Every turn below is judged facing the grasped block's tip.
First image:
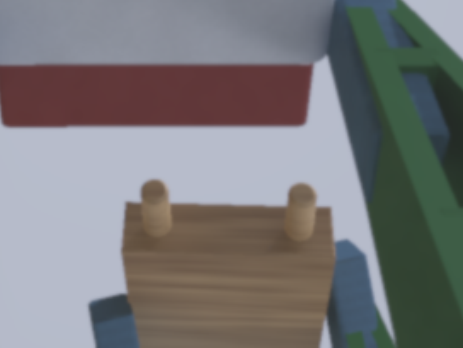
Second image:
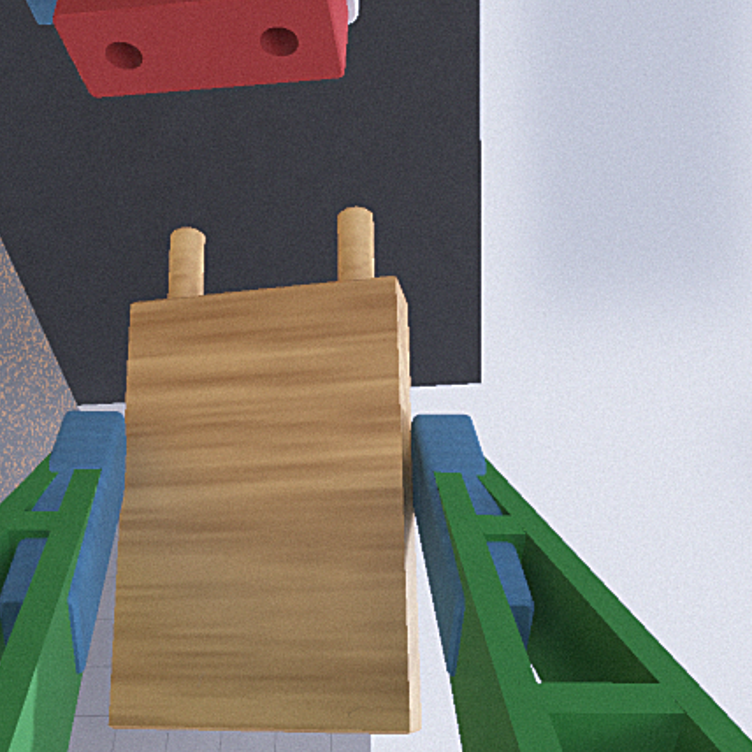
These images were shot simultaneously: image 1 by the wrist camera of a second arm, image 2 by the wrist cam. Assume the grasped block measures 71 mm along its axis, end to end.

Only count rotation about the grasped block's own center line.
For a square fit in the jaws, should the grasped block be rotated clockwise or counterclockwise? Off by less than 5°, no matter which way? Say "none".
Counterclockwise
